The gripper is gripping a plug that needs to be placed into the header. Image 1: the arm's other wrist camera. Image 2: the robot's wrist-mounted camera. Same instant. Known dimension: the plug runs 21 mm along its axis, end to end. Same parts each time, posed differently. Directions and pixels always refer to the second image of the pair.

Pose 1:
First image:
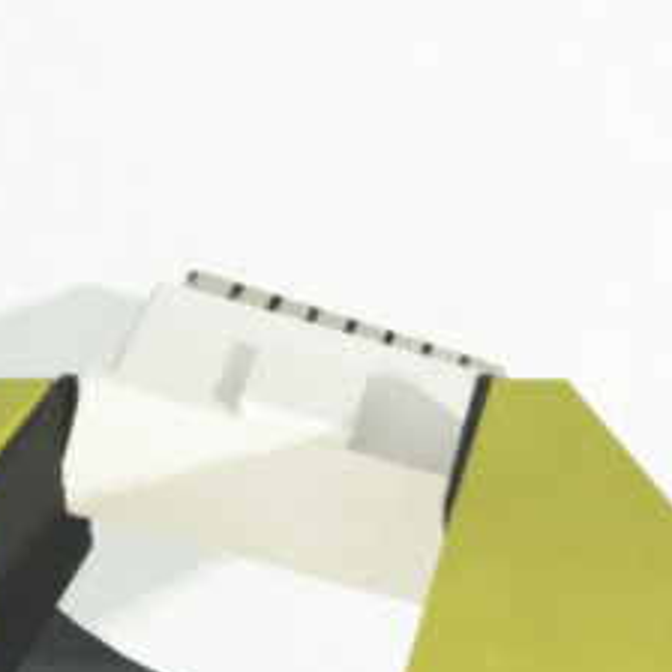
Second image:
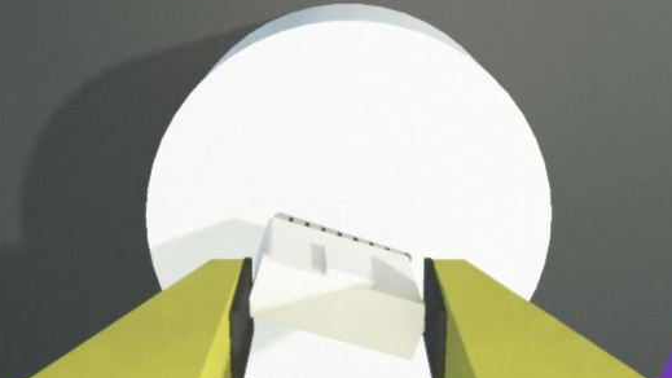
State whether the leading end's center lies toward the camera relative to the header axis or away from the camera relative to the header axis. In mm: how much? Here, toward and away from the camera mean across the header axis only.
toward, 2 mm
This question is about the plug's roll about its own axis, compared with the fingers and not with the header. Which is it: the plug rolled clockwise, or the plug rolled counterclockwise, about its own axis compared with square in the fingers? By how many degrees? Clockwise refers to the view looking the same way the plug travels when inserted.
clockwise, 18°
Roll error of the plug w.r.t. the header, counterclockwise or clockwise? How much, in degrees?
0°
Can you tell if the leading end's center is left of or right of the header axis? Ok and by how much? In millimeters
left, 1 mm
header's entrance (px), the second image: (336, 257)

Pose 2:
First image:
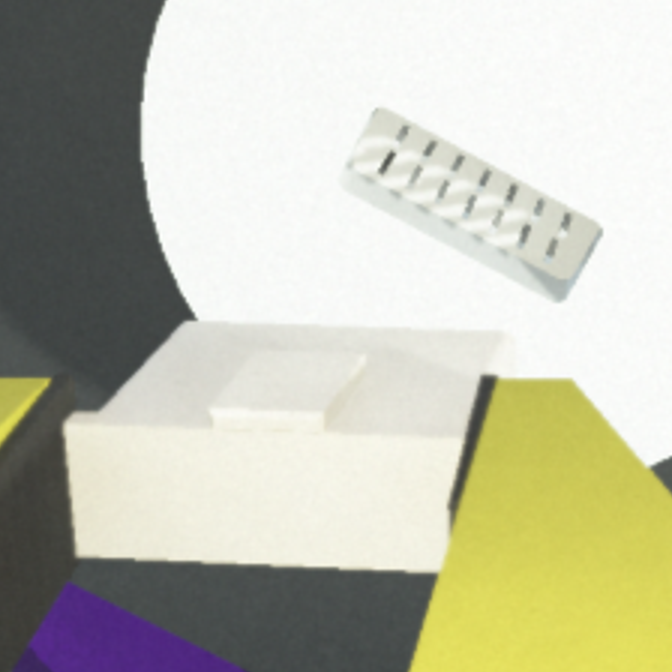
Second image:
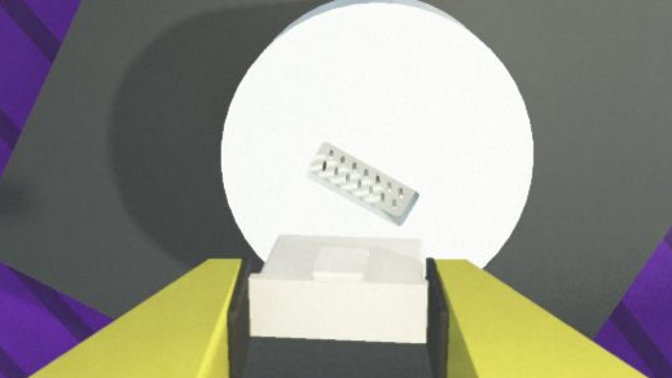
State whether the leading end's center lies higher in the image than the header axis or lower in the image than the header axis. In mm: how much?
higher, 2 mm
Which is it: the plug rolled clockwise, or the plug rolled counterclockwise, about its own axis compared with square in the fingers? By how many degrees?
0°
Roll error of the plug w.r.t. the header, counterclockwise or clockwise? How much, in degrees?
counterclockwise, 29°
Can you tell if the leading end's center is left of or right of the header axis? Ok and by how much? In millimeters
left, 2 mm
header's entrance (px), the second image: (362, 184)

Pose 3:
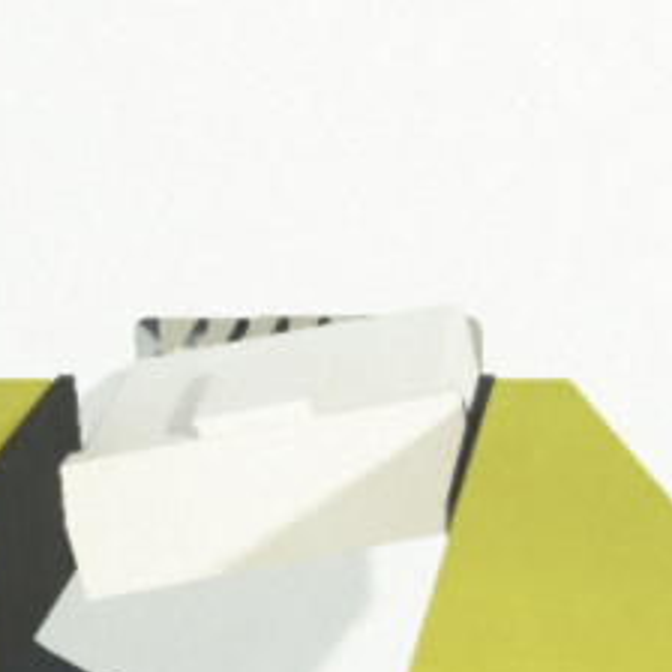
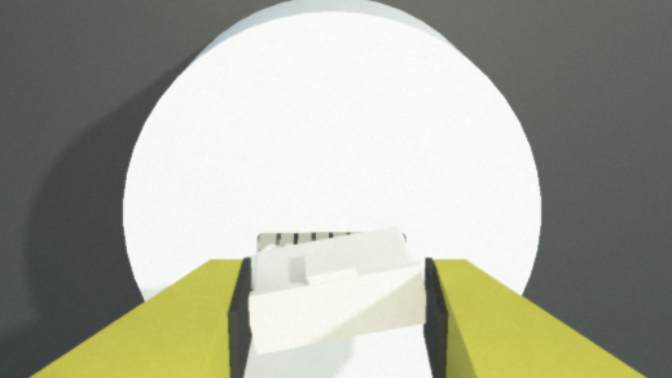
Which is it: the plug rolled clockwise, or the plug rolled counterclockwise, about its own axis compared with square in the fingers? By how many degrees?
counterclockwise, 10°
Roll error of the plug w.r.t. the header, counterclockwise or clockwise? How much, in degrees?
counterclockwise, 10°
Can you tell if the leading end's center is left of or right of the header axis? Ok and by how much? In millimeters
0 mm
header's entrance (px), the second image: (331, 258)

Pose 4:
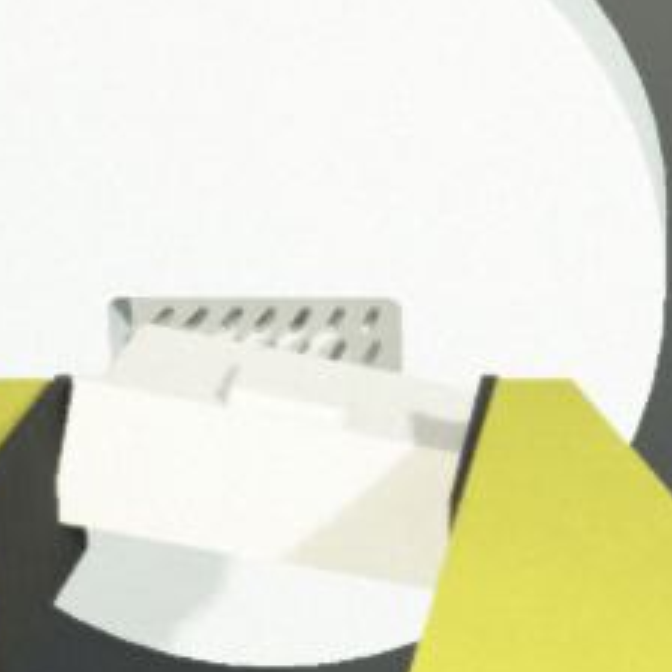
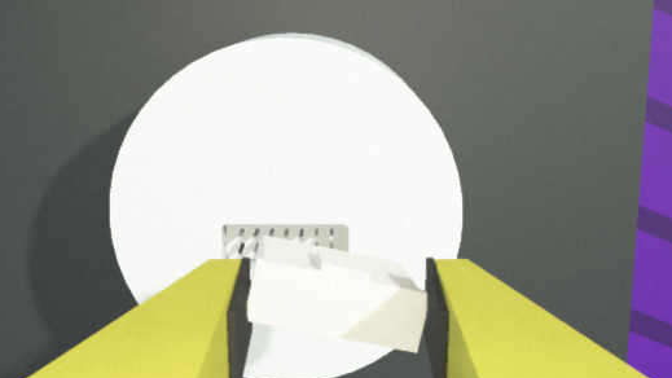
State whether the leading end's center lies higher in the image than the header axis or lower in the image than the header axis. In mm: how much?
higher, 3 mm
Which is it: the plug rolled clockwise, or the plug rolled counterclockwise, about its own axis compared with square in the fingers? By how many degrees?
clockwise, 13°
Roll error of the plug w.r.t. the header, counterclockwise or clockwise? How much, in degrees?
clockwise, 13°
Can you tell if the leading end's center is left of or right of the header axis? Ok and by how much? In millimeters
right, 9 mm
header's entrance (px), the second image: (285, 246)
